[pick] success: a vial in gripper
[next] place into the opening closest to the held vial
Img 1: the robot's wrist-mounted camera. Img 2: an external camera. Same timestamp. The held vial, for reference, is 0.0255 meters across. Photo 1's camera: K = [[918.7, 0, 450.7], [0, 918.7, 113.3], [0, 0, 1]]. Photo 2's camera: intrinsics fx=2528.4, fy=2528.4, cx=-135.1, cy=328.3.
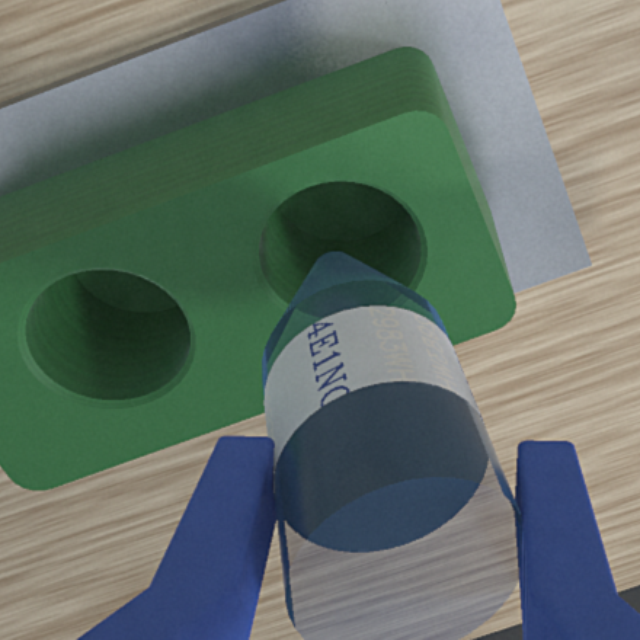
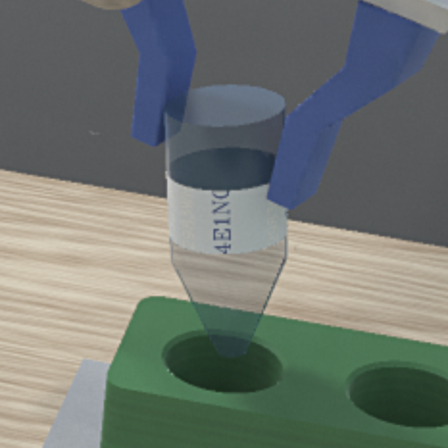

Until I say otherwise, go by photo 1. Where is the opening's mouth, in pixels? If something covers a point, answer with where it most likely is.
[340, 255]
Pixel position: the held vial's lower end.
[333, 268]
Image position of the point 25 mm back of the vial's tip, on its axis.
[358, 369]
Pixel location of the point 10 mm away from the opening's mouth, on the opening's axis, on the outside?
[340, 291]
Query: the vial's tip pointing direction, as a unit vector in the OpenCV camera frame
[-0.25, -0.39, 0.89]
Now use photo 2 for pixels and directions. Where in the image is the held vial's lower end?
[231, 351]
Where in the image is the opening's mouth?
[224, 360]
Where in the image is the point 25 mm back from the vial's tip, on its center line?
[228, 247]
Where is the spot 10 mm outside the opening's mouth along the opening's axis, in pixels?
[229, 321]
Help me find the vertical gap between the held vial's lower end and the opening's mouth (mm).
3
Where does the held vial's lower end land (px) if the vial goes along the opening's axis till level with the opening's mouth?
[230, 361]
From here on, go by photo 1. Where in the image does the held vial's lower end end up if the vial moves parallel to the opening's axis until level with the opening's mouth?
[333, 259]
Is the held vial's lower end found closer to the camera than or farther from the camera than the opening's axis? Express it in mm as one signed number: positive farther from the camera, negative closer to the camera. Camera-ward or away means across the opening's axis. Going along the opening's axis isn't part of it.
1
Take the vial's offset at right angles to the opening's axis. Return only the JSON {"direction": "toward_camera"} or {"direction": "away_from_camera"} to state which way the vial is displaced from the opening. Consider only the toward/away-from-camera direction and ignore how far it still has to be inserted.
{"direction": "away_from_camera"}
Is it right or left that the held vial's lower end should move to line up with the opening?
Right
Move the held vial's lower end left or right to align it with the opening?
Right
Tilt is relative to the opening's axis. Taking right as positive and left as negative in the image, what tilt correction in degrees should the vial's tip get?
9°
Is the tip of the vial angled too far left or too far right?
Too far left
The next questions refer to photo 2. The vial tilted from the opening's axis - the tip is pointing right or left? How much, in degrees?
8° right
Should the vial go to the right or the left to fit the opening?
It should go to the left.
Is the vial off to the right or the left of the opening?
It's off to the right.
